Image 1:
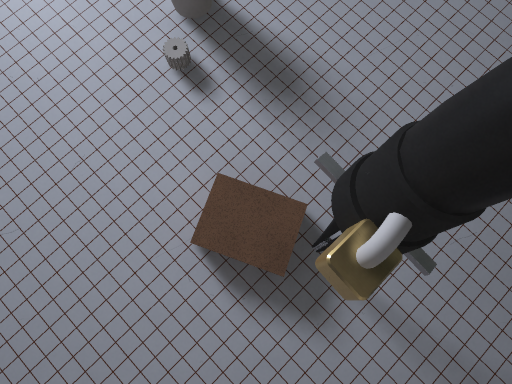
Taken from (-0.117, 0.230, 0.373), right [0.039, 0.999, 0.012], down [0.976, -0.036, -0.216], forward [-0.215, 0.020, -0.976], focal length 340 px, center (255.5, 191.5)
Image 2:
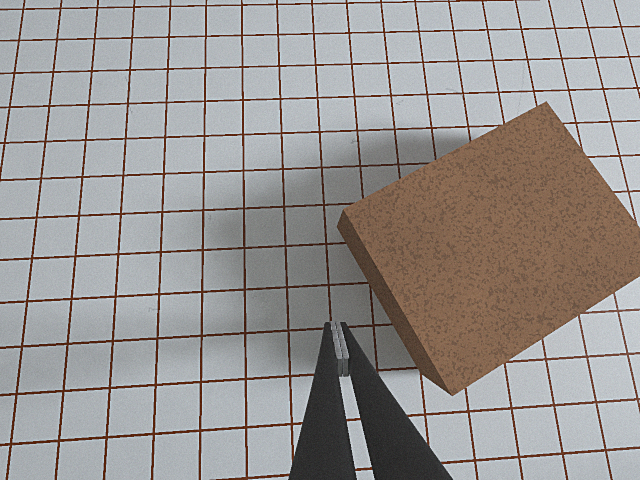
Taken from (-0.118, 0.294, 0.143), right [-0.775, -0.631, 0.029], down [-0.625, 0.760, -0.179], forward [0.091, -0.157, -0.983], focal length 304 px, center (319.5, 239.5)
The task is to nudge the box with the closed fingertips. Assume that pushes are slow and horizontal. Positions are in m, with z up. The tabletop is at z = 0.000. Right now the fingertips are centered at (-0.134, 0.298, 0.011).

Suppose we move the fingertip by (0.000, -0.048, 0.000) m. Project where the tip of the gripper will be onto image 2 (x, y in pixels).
(401, 240)

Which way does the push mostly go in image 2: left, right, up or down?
up

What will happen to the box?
It slides, and turns clockwise by about 15° (seen from above).
